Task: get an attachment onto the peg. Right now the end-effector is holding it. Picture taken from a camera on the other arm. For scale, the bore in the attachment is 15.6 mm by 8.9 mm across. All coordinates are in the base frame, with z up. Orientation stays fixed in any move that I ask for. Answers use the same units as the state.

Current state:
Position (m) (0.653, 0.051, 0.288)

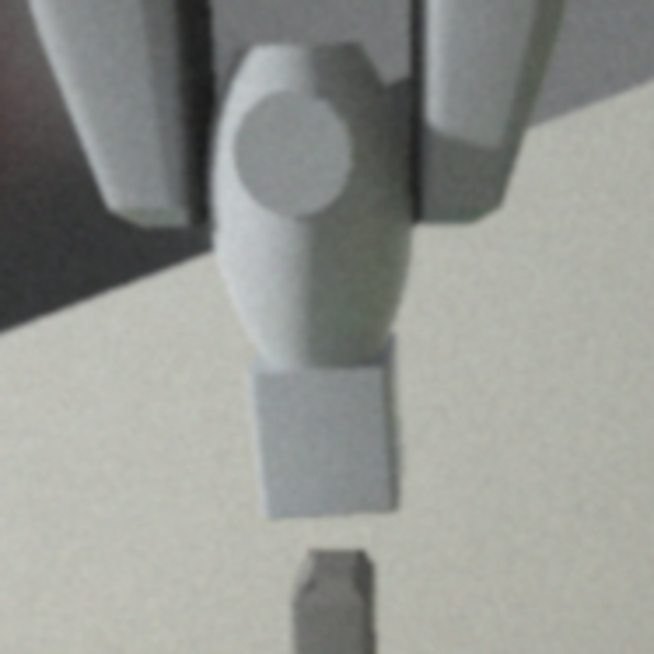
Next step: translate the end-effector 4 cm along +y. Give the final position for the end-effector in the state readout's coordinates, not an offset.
(0.653, 0.091, 0.288)
